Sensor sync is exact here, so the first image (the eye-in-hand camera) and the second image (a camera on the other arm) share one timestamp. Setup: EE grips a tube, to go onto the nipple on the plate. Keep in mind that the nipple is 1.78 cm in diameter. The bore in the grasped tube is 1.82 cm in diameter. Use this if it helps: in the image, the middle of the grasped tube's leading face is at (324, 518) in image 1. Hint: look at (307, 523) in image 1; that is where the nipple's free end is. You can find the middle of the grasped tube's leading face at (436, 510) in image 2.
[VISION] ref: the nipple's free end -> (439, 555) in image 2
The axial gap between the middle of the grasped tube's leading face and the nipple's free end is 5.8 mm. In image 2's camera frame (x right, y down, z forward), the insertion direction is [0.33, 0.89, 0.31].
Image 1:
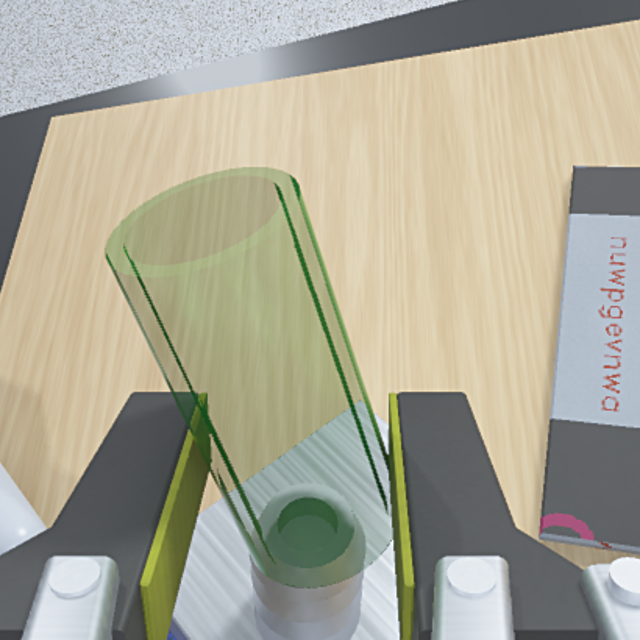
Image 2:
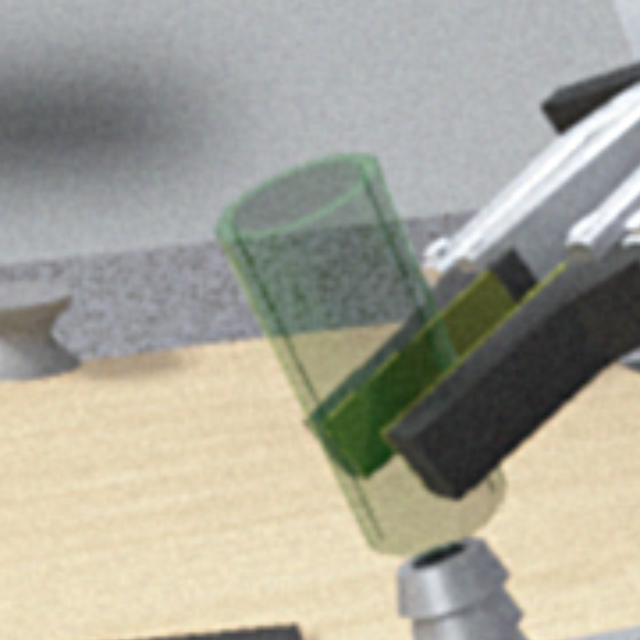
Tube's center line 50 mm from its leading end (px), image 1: (202, 217)
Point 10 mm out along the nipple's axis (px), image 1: (307, 484)
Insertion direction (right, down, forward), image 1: [-0.03, 0.75, 0.65]
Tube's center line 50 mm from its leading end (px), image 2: (295, 195)
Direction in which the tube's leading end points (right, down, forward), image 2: [0.33, 0.73, 0.60]
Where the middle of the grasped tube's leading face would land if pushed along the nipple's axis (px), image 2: (449, 546)
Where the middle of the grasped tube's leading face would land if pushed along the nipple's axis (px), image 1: (324, 540)
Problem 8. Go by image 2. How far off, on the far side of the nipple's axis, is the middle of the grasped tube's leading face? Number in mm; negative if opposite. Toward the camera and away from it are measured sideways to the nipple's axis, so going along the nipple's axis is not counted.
+3.2
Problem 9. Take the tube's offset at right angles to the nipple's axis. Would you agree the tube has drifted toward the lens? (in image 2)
No
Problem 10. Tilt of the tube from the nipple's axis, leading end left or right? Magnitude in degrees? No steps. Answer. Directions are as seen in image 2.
Right, 3 degrees
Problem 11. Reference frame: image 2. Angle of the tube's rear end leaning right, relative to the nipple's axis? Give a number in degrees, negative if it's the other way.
-3
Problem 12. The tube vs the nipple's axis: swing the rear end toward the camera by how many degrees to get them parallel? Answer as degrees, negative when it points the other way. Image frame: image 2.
-19
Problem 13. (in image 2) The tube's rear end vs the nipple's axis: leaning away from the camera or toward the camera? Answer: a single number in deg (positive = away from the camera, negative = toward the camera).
-19
